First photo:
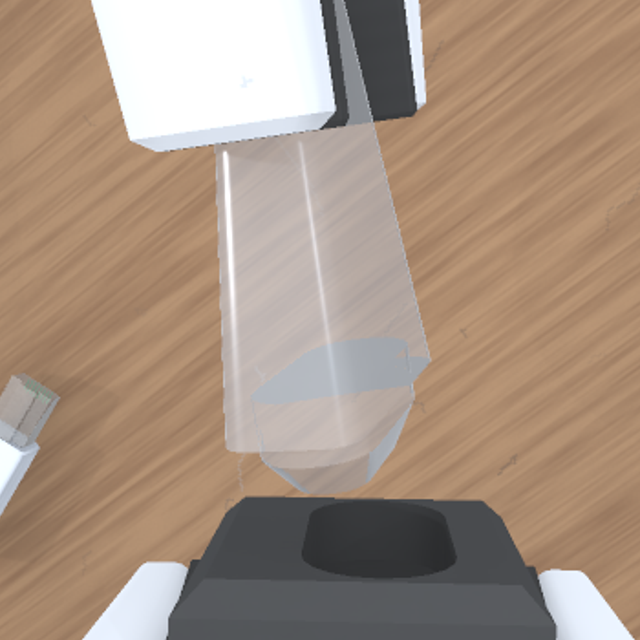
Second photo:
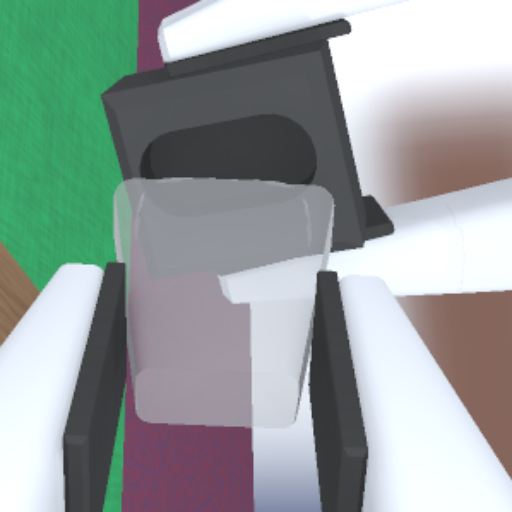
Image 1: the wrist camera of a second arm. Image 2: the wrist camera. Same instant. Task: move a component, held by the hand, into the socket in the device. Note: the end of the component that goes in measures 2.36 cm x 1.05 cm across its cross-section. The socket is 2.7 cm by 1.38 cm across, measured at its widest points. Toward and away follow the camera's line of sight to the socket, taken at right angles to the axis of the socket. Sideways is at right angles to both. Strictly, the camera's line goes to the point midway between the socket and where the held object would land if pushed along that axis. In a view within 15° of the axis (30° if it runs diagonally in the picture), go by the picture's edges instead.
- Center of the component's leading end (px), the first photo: (348, 464)
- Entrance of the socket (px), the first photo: (378, 534)
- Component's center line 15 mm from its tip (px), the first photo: (325, 309)
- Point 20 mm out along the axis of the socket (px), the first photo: (381, 324)
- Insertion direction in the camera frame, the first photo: [-0.01, 0.99, 0.11]
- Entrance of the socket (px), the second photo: (226, 166)
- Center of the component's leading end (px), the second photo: (223, 200)
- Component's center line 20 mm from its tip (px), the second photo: (221, 274)
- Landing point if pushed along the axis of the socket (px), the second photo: (231, 185)
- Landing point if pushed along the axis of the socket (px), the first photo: (347, 534)
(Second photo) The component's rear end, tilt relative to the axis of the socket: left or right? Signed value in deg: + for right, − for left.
11
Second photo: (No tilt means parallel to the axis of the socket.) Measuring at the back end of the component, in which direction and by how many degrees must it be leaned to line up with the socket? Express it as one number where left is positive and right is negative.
+11°
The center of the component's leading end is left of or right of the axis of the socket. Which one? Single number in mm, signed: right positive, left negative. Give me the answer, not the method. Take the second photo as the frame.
1.9
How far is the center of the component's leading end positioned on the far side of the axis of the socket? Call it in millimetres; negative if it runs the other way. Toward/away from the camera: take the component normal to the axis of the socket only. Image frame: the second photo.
2.2
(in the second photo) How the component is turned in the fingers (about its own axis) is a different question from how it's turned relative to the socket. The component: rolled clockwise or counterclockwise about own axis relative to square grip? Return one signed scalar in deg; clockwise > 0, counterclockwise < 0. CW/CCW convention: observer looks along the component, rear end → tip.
0
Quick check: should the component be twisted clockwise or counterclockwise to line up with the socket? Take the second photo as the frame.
counterclockwise
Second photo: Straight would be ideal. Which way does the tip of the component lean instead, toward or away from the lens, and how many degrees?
Toward the lens, 2°
